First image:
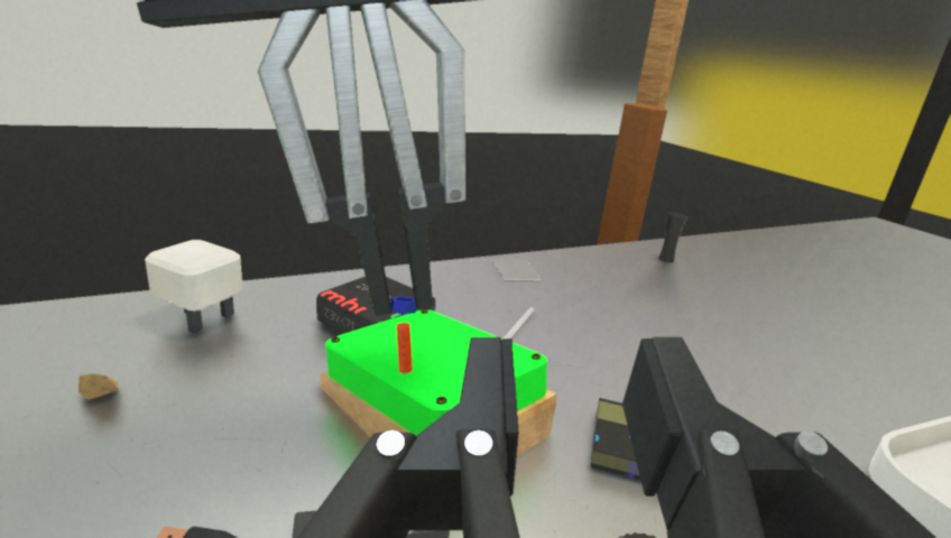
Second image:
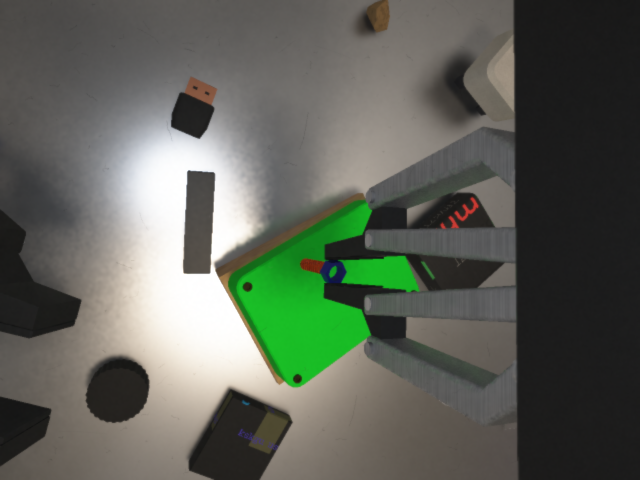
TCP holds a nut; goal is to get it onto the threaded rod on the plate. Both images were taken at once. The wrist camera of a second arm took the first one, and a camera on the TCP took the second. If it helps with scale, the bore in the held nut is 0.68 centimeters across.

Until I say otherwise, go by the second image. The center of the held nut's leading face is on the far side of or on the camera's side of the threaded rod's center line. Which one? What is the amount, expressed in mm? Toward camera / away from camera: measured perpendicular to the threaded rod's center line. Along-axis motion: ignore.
Far side, 0.1 mm

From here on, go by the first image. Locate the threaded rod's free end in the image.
(403, 324)

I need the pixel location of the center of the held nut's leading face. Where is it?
(403, 311)

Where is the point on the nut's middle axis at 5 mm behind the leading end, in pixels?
(404, 299)

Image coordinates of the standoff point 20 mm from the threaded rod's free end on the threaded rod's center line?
(400, 278)

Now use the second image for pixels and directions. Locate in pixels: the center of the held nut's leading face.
(330, 270)

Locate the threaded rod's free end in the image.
(324, 268)

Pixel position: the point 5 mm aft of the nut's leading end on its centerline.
(336, 273)

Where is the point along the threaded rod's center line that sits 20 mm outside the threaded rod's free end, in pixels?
(345, 273)

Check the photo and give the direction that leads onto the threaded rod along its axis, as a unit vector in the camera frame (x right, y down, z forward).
[-0.43, -0.05, 0.90]

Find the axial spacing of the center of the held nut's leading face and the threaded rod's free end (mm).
5.9 mm

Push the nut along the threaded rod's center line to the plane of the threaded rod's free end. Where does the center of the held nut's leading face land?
(324, 269)

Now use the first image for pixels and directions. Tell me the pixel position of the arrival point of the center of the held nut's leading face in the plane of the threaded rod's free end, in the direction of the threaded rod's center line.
(403, 324)
